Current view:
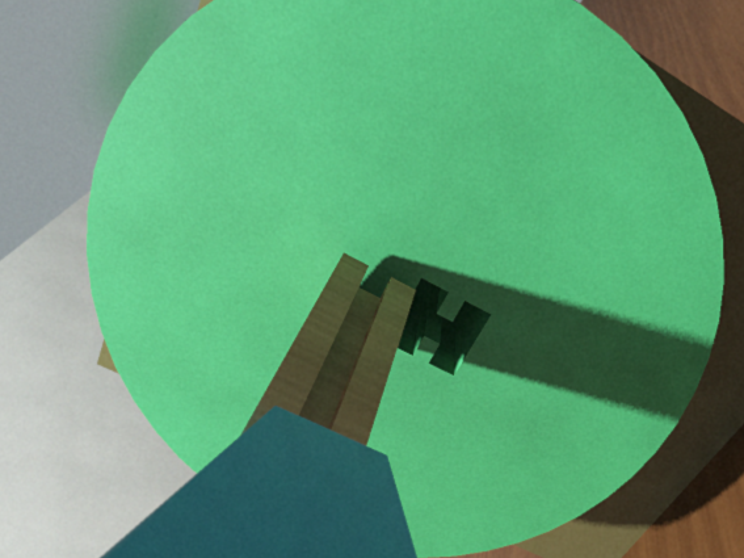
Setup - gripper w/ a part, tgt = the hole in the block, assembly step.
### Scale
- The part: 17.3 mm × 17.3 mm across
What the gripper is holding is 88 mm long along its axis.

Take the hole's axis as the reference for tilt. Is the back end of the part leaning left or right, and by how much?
Left, 2.4°
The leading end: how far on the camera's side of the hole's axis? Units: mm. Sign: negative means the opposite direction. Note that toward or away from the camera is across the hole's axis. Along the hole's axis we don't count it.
3.8
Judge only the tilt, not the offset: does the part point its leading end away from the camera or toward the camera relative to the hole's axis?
Toward
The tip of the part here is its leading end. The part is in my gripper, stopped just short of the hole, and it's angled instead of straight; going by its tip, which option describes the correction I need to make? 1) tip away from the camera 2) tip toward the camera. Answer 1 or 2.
1
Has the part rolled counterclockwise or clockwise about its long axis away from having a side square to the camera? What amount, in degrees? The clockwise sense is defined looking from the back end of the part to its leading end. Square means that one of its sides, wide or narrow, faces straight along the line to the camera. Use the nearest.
Clockwise, 2.6°
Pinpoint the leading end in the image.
(365, 299)
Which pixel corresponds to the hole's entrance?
(438, 328)
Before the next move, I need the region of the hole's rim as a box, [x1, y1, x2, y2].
[386, 281, 491, 372]
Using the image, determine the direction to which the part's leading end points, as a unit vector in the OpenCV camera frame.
[0.09, -0.61, 0.79]
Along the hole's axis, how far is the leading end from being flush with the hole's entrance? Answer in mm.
2.8 mm
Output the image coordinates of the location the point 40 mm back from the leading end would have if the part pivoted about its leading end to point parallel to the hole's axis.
(333, 381)
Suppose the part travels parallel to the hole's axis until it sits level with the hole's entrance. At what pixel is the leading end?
(367, 295)
